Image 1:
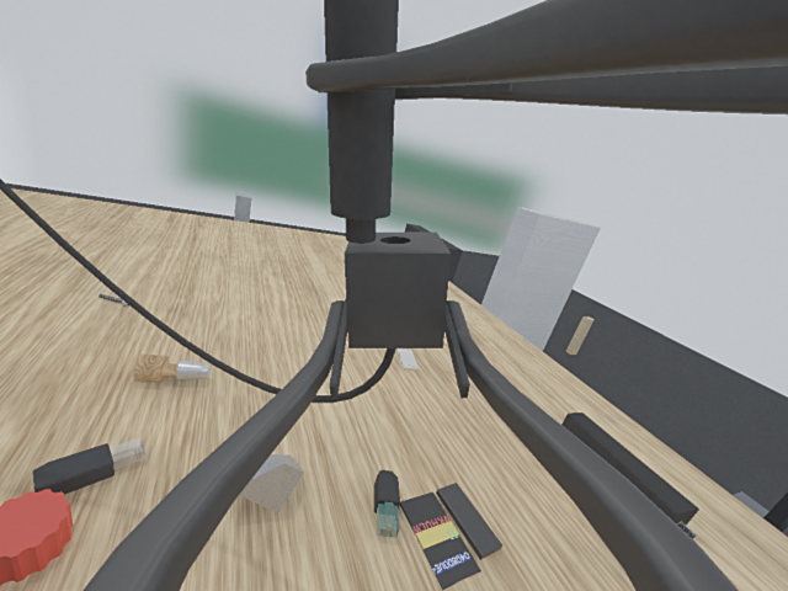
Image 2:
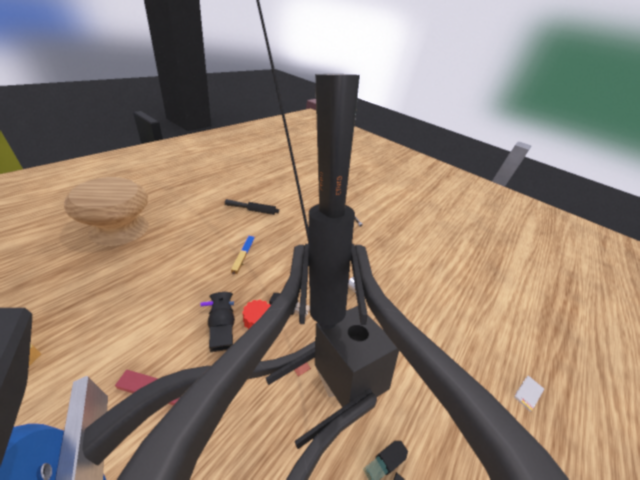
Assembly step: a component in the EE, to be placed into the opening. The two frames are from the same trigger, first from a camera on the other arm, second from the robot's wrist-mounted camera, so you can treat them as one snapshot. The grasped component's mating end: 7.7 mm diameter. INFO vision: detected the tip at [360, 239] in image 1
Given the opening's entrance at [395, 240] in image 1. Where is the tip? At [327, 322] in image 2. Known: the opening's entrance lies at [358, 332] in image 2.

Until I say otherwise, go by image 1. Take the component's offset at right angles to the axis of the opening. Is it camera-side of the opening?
Yes.
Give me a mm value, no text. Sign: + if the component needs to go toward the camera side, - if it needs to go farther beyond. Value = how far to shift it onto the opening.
-9.1
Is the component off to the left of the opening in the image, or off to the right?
It's off to the left.
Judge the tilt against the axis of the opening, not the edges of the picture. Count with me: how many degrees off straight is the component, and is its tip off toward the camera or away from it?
2 degrees, away from the camera.
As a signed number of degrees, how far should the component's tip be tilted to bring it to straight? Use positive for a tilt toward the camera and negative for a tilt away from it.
+2°
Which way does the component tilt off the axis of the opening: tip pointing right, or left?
left
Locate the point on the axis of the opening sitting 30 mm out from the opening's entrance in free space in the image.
[397, 120]
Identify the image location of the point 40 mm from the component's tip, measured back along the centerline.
[361, 49]
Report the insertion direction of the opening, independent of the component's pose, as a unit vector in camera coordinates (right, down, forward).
[0.00, 0.92, 0.39]
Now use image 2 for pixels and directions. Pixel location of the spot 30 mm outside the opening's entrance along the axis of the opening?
[366, 273]
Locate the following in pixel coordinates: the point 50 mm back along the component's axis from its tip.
[331, 214]
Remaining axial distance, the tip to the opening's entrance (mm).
2.4 mm
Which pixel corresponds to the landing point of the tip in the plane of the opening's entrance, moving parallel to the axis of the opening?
[327, 326]
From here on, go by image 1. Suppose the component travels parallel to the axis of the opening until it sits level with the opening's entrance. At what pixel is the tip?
[360, 248]
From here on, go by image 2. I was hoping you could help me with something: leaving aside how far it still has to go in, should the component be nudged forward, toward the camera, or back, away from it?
forward
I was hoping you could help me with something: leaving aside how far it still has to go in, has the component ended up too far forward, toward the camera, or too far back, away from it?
back
